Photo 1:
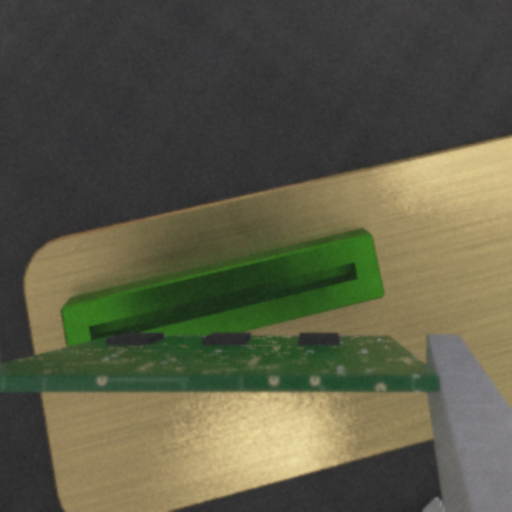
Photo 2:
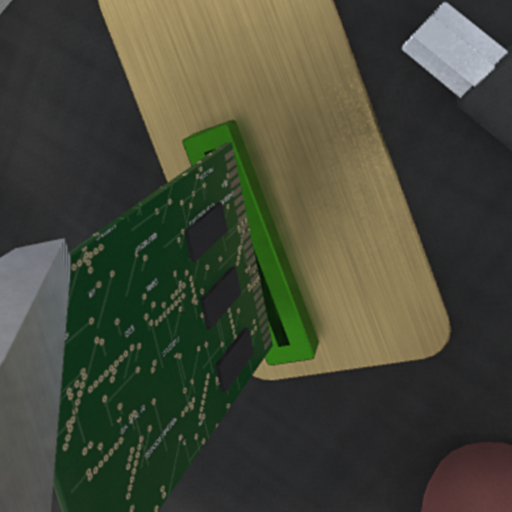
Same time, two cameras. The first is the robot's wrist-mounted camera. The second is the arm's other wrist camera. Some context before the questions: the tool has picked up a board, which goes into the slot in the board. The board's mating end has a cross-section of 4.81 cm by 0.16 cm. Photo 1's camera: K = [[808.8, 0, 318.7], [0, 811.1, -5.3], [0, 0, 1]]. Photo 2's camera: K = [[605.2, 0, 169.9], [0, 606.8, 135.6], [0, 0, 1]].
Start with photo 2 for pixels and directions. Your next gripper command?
Swing the board's rear end 11° right and 8° up in the image, pivoting on its leading end. Turn it 12° counterclockwise, as seen from its rear end. Move the board 3.2 mm left and 4.8 mm down in the image. Then push it straight in.
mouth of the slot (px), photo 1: (226, 302)
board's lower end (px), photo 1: (249, 340)
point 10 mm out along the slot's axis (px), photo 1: (225, 316)
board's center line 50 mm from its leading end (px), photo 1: (213, 370)
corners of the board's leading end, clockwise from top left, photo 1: (112, 335), (386, 335), (386, 345), (112, 345)
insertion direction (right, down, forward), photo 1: [-0.11, 0.13, 0.99]
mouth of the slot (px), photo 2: (247, 249)
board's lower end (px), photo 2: (250, 247)
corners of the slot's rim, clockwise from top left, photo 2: (203, 152), (215, 148), (290, 345), (278, 347)
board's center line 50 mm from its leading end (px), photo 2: (105, 401)
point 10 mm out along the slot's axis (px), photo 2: (235, 266)
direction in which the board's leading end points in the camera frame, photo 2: [0.54, -0.32, 0.78]
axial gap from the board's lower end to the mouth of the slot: 9.9 mm
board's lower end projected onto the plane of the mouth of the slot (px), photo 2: (261, 231)
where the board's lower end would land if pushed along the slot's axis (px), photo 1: (248, 324)
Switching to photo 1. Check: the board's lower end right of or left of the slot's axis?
right
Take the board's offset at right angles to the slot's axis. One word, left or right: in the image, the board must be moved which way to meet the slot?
left
